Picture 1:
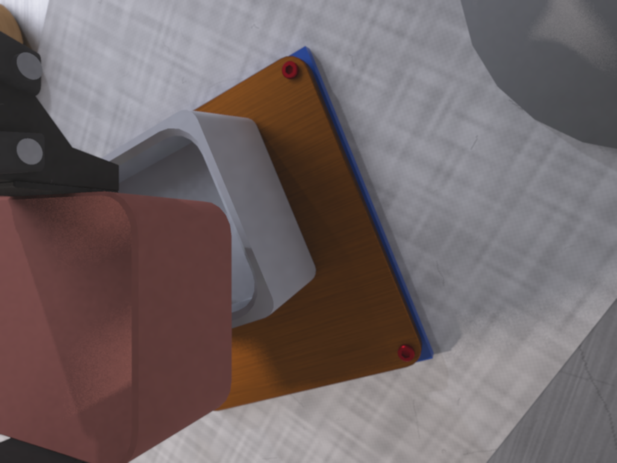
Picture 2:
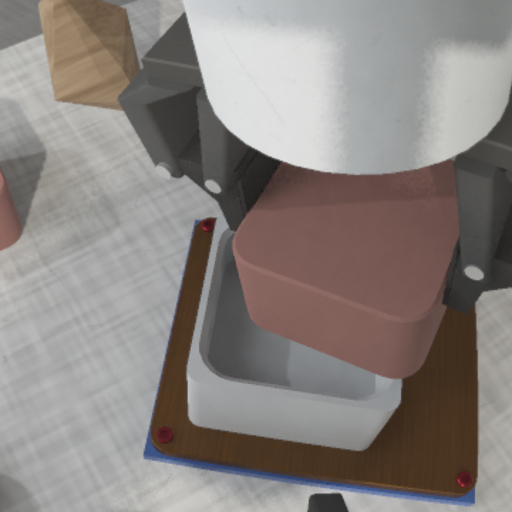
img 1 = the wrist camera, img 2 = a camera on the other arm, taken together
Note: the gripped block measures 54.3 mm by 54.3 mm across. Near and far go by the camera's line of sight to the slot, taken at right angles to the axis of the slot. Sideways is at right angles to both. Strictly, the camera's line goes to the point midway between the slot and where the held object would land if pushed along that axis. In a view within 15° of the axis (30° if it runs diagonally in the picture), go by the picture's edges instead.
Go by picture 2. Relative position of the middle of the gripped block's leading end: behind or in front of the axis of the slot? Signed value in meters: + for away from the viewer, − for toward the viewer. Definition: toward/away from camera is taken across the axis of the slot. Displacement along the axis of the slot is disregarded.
0.0062
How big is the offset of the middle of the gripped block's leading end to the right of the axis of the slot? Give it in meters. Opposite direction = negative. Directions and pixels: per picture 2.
0.0137
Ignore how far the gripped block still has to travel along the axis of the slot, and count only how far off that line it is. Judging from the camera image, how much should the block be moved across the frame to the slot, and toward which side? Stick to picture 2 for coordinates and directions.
13.7 mm toward the left
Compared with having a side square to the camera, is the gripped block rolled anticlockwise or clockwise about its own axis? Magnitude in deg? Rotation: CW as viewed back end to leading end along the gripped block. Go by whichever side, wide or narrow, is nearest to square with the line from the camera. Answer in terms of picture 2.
Clockwise, 21°
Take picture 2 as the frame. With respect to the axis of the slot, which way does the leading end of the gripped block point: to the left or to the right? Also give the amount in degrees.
Right, 11°
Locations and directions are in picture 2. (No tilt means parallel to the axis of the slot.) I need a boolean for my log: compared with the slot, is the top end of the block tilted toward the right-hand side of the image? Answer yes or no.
no
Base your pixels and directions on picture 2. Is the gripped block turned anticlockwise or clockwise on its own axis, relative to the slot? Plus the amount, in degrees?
Clockwise, 20°
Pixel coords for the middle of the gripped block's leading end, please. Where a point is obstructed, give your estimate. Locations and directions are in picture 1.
(152, 300)
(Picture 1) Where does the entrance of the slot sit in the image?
(153, 246)
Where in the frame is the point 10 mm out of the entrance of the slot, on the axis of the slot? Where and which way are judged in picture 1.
(130, 253)
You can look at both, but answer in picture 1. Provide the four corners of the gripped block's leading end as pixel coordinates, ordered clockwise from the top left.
(86, 208), (230, 203), (230, 411), (86, 381)
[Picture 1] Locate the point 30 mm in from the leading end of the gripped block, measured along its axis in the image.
(48, 320)
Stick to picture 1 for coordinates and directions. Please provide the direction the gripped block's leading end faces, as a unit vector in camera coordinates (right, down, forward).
[0.42, 0.00, 0.91]
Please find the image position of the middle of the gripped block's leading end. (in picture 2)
(359, 278)
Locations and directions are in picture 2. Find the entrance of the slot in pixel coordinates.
(304, 303)
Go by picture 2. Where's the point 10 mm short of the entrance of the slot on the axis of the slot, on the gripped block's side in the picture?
(308, 286)
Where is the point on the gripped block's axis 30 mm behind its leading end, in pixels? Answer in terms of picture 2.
(360, 214)
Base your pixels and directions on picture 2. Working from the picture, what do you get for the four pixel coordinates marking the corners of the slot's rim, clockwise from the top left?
(228, 220), (392, 245), (387, 398), (200, 369)
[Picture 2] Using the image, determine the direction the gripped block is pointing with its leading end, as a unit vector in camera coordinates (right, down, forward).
[0.22, 0.49, 0.84]
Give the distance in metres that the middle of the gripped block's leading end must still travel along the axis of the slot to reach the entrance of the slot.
0.0129 m
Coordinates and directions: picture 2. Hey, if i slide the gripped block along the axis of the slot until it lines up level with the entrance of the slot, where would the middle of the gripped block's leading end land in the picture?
(351, 301)
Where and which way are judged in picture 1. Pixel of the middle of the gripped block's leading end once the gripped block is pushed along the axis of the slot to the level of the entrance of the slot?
(180, 286)
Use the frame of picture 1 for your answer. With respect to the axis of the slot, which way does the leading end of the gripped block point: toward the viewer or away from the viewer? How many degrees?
Toward, 1°
